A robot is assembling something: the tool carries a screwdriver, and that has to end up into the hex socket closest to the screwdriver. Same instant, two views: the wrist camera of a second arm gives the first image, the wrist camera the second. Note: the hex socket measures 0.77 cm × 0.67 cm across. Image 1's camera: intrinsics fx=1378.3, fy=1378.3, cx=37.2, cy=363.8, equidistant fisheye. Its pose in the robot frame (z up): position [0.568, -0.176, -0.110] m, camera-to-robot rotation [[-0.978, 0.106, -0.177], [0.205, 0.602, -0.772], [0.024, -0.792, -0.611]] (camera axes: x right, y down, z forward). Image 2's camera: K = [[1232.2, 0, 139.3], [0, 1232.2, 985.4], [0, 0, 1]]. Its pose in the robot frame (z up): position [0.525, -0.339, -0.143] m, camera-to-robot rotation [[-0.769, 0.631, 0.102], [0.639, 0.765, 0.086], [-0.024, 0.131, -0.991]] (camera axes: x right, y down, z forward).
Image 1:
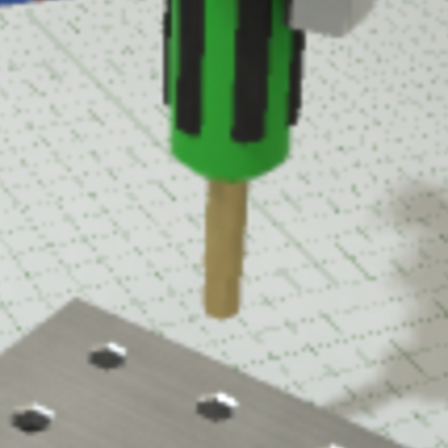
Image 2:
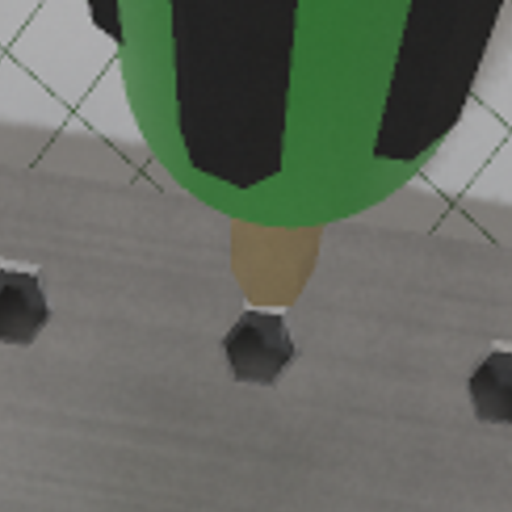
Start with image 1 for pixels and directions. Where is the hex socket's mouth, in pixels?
x=216, y=407

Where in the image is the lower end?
x=221, y=310

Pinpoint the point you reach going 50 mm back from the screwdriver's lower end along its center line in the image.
x=233, y=67

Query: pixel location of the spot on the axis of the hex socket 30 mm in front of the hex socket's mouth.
x=233, y=281

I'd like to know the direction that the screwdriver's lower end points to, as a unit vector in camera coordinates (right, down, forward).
[0.04, 0.78, 0.63]

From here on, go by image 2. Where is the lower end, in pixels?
x=272, y=269

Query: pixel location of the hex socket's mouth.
x=259, y=343

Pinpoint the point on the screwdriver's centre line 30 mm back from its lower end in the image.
x=293, y=78

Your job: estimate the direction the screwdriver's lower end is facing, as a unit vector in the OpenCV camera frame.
[0.06, -0.18, 0.98]

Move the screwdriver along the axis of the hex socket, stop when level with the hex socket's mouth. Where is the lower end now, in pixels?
x=253, y=375

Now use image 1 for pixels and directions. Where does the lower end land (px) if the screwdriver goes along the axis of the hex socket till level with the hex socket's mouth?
x=207, y=415

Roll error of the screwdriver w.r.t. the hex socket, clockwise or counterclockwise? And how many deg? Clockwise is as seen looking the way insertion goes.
Counterclockwise, 9°

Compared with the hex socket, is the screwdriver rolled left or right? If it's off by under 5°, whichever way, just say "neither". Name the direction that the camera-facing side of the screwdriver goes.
Right

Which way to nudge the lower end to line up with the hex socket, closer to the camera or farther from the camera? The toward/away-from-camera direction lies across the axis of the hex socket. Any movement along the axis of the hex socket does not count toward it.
Farther

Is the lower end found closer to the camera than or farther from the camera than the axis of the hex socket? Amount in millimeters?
Closer, 2.9 mm

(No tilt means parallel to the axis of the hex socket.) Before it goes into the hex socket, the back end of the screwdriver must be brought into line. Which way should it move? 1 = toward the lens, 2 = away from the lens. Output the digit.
2

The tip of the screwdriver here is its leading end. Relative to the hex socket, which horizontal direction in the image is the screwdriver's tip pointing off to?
Right

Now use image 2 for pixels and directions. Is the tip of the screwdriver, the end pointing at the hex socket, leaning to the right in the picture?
Yes
